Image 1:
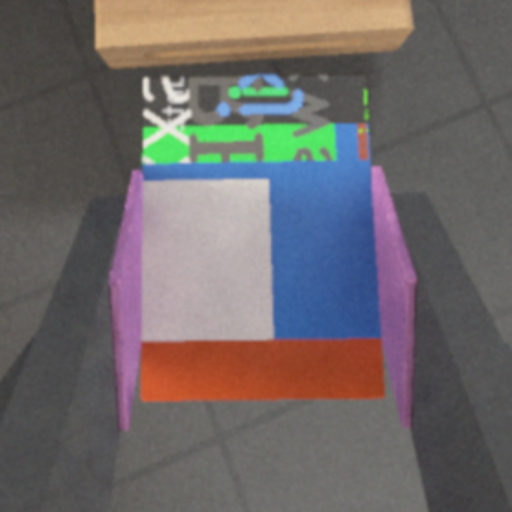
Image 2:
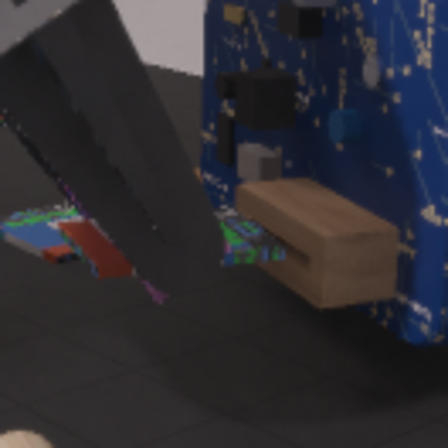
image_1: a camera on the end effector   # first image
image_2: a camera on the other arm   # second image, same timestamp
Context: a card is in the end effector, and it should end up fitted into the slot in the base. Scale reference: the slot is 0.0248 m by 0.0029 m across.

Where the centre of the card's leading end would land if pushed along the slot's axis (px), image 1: (251, 44)
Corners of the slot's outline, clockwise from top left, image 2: (246, 215), (310, 256), (309, 273), (246, 231)
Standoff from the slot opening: 3.6 mm
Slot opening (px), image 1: (253, 49)

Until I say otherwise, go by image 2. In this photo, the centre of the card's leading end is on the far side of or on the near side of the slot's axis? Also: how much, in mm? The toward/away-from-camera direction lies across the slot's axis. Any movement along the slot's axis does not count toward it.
Near side, 0.6 mm
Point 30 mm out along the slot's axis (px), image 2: (112, 263)
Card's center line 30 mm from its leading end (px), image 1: (261, 376)
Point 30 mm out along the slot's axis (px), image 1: (274, 334)
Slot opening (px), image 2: (277, 243)
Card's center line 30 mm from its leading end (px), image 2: (88, 248)

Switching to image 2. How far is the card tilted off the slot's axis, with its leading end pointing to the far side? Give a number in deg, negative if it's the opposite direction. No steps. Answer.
-2.4

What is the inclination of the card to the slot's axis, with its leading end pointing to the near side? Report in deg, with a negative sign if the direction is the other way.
+2.4
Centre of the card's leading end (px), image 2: (258, 231)
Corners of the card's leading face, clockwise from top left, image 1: (143, 77), (364, 72), (362, 76), (145, 80)
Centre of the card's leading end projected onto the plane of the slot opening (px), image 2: (276, 229)
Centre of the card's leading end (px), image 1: (253, 76)

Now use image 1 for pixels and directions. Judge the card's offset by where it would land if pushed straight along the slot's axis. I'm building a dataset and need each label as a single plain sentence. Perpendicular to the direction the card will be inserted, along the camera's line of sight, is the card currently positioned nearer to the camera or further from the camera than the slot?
It is positioned nearer to the camera.
